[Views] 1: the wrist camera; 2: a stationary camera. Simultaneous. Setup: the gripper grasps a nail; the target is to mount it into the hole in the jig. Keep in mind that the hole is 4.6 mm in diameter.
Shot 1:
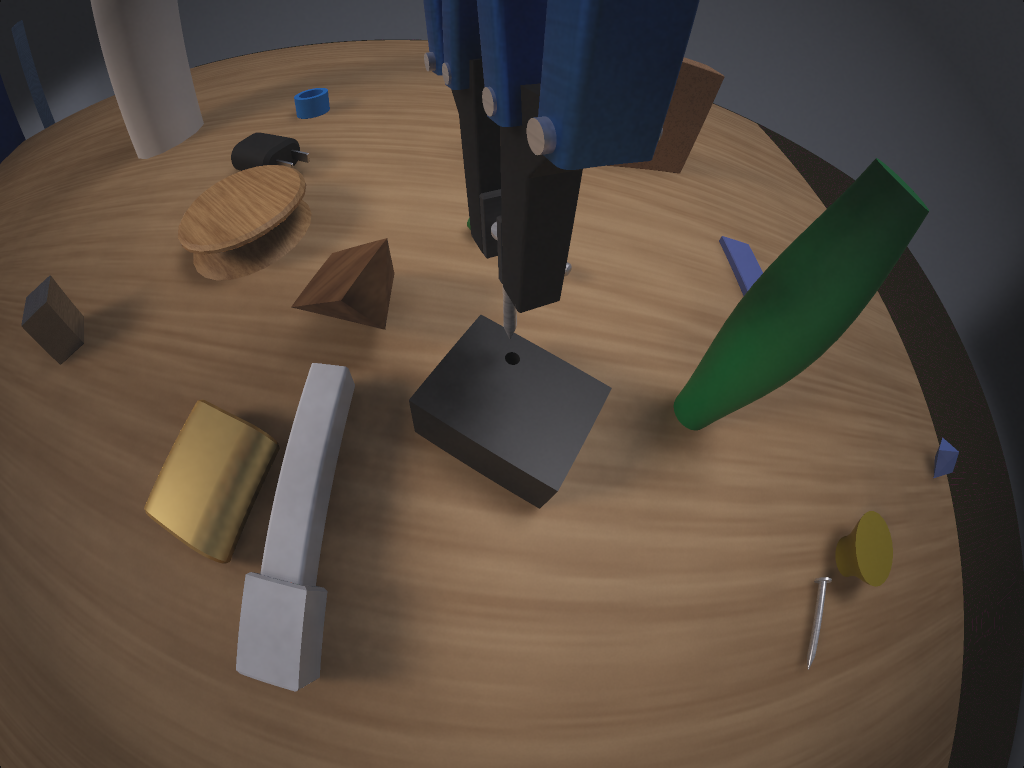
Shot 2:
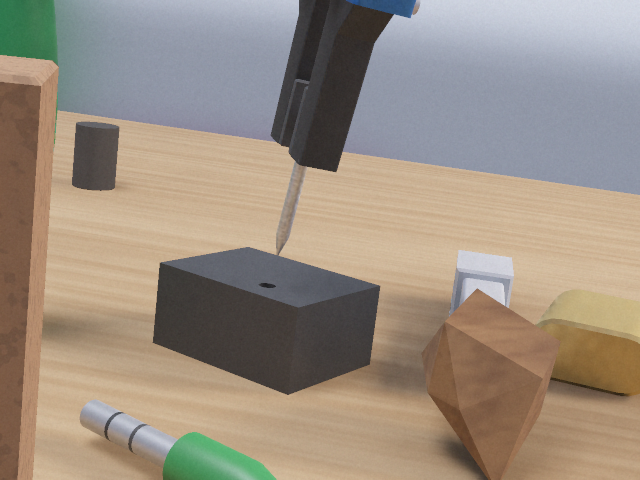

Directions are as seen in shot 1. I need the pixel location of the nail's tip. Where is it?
(510, 338)
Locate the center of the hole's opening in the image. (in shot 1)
(512, 358)
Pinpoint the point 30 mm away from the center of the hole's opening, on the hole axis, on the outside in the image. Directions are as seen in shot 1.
(530, 291)
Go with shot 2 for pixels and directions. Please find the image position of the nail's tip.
(277, 255)
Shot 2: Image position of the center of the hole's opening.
(267, 285)
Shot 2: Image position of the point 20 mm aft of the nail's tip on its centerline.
(296, 182)
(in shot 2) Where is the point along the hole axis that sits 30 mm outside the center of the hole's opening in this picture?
(279, 173)
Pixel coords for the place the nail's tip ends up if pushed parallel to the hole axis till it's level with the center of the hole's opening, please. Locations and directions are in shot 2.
(273, 287)
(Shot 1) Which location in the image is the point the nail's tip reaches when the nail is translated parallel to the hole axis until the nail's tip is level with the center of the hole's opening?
(506, 355)
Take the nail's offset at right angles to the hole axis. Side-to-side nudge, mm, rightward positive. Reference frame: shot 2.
-1.8 mm
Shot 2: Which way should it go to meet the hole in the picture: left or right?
Left
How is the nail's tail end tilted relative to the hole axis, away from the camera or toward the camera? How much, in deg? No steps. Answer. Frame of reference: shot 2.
Toward, 3.1 deg
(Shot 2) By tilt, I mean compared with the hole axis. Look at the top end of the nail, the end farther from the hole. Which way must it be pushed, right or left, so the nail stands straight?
Left
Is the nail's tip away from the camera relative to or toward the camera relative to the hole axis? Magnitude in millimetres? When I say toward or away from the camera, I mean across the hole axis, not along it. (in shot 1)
Away, 0.6 mm
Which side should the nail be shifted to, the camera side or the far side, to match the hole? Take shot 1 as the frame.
The camera side, 0.6 mm.
